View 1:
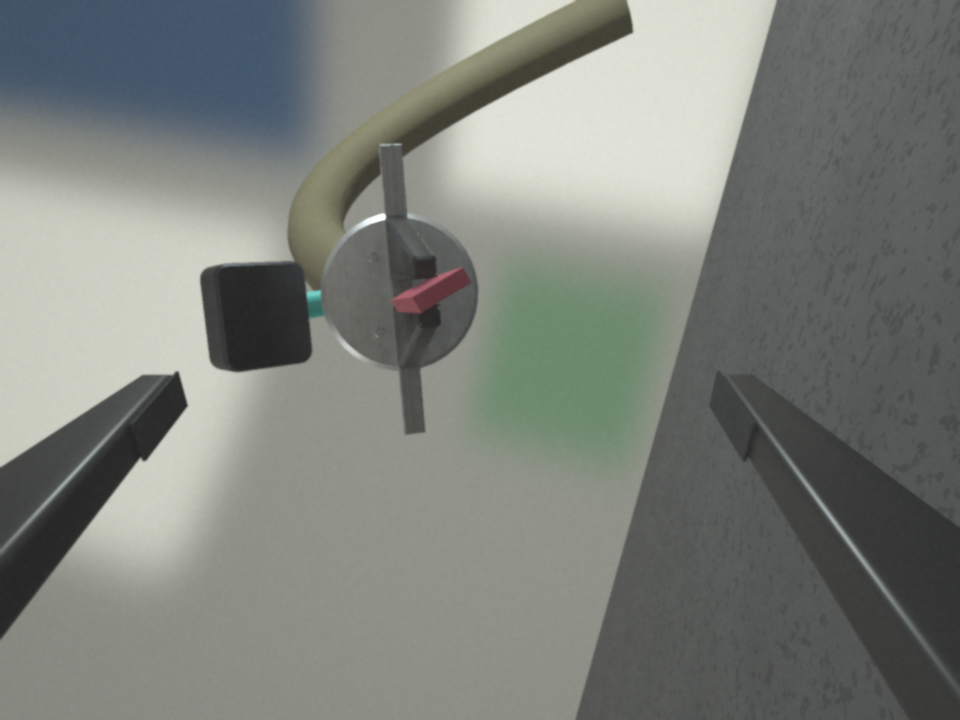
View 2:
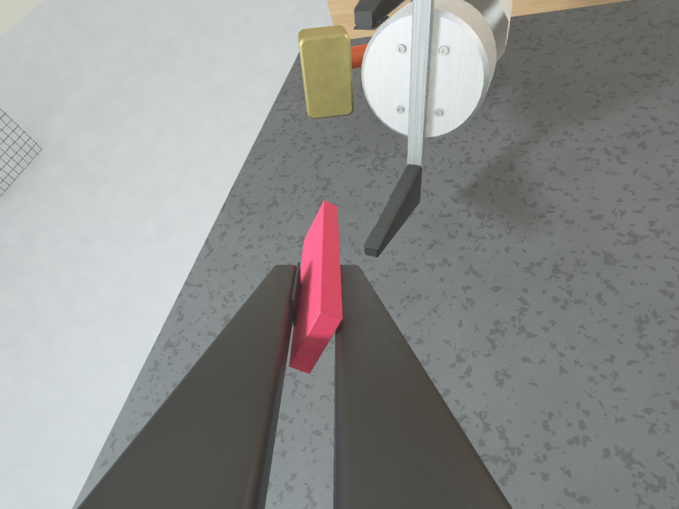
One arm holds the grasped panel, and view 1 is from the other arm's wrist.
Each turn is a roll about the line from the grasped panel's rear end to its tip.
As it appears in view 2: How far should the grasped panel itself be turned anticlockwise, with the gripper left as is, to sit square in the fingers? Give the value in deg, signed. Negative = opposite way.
26
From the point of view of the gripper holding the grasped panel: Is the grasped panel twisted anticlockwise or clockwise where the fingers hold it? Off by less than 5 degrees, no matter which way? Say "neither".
Clockwise
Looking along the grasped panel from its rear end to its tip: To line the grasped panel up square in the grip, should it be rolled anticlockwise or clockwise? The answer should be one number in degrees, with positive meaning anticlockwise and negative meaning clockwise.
26
